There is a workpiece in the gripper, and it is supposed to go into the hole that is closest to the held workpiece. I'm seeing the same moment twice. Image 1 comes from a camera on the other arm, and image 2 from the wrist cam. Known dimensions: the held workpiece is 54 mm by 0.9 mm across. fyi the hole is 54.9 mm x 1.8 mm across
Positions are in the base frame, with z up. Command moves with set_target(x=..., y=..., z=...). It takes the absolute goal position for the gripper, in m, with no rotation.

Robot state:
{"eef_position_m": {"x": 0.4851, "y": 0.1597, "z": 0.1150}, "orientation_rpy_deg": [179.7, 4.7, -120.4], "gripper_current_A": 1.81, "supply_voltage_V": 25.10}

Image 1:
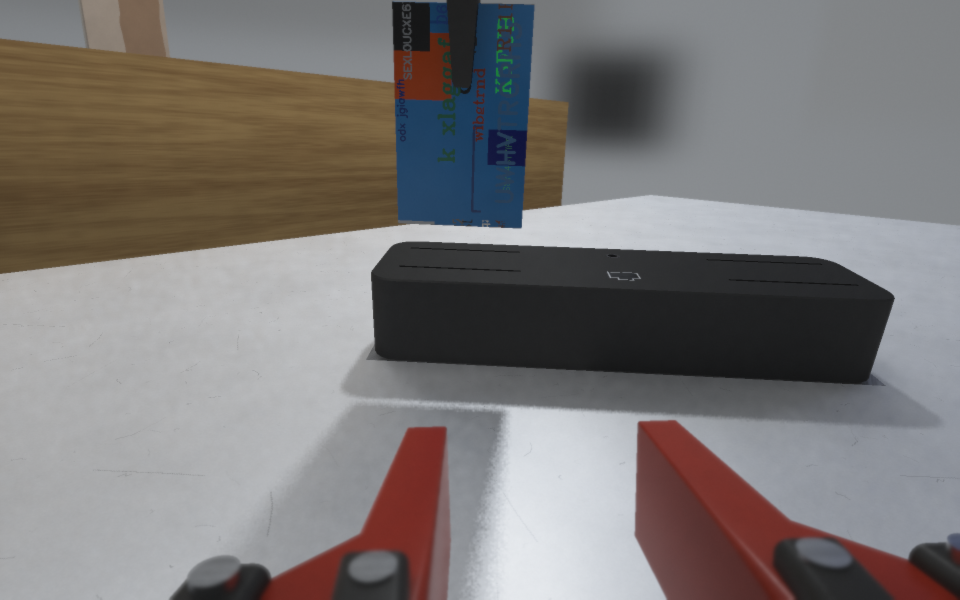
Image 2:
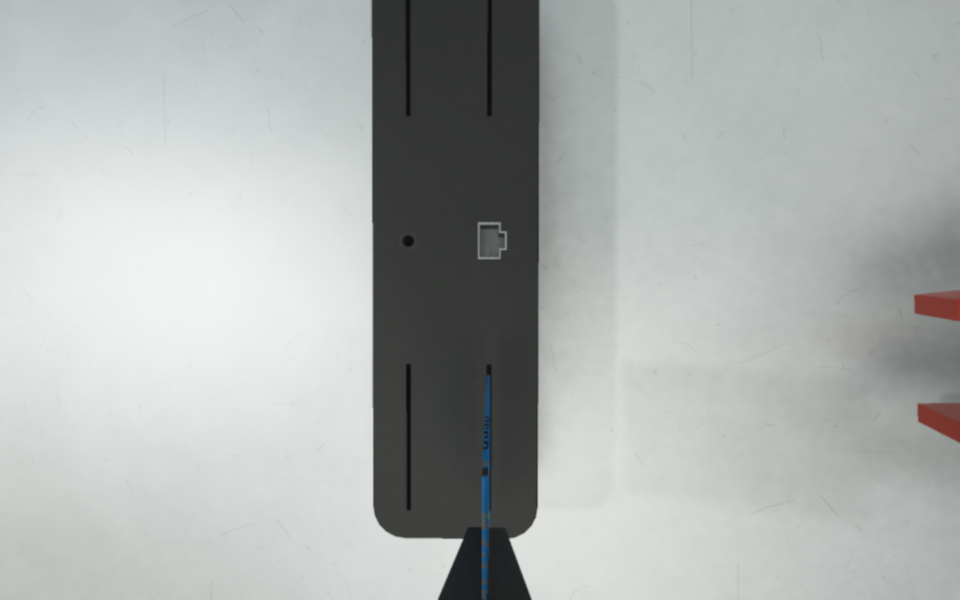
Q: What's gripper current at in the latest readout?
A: 1.81 A
